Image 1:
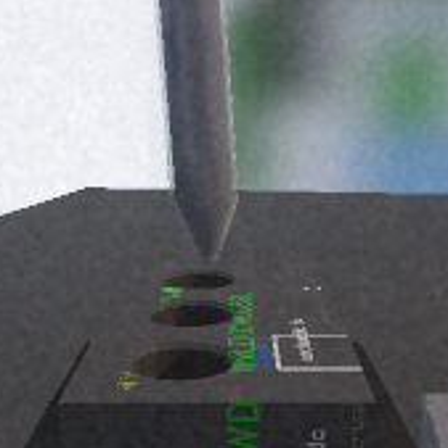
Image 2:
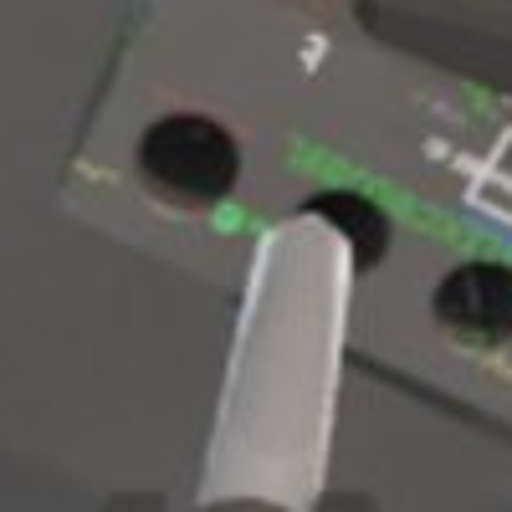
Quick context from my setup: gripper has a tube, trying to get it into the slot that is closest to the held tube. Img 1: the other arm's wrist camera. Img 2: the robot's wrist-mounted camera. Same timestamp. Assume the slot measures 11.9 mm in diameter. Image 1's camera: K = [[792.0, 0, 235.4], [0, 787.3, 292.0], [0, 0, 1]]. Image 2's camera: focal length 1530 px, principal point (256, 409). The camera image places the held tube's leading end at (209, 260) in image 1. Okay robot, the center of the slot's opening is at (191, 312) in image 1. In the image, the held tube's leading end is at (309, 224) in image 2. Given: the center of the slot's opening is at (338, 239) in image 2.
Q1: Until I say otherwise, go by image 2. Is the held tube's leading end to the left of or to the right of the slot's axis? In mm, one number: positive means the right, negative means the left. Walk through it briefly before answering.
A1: Leading end at (309, 224), slot at (338, 239)
Gap along the axis ≈ 6.4 mm
Pushed straight in, it lands at (308, 202)
Its miss has a component of 27.2 px to the left
Scale that way ≈ 8.65 px/mm
Offset = 27.2 / 8.65 = 3.1 mm
Final answer: -3.1
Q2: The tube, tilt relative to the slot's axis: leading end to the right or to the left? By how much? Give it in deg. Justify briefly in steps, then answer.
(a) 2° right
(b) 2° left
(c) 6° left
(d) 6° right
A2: Leading end at (309, 224)
50 mm back along its center line: (263, 478)
If it were straight, that would be at (324, 468)
The difference has a component of 61.3 px to the left
At about 11.96 px/mm, that's 61.3 / 11.96 = 5.1 mm
Its back end leans asin(5.1 / 50) = 6° that way, so its leading end points to the right
Final answer: d
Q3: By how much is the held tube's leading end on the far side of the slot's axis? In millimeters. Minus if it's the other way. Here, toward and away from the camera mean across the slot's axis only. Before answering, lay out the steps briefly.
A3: Image 2: leading end at (309, 224), slot at (338, 239)
Image 1: leading end at (209, 260), slot at (191, 312)
Let g be the gap along the axis, d the offset away from image 2's camera, and s the offset to the right in image 2
s ≈ -3.1 mm
In image 2 it looks -1.9 mm out along the axis: 0.41 g + 0.91 d + 0.02 s = -1.9
In image 1 it looks 7.6 mm out along the axis: 0.96 g - 0.14 d - 0.25 s = 7.6
Solving: g = 6.4 mm, d = -4.9 mm
Final answer: -4.9
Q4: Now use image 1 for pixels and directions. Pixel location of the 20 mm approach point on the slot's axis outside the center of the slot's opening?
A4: (188, 172)
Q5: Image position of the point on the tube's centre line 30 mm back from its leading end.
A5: (193, 50)
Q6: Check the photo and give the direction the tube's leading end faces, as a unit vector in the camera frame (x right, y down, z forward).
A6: [0.07, 0.98, 0.19]
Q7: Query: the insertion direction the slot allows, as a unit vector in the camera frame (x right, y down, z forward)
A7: [0.00, 0.97, 0.26]
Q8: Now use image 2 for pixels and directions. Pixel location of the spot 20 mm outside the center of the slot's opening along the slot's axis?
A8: (346, 317)
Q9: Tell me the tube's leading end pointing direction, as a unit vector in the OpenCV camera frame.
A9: [0.11, -0.53, 0.84]
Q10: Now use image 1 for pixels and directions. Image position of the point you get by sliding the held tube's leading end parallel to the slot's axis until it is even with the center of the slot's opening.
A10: (209, 302)
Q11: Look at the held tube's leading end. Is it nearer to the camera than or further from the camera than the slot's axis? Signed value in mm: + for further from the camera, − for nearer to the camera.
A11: 5.2
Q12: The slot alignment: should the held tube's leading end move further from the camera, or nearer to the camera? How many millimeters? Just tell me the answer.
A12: nearer, 5.2 mm
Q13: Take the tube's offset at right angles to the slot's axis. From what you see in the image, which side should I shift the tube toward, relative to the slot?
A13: The left
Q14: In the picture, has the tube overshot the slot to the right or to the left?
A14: It has overshot to the right.
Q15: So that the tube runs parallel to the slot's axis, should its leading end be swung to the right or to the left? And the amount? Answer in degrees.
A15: left, 4°
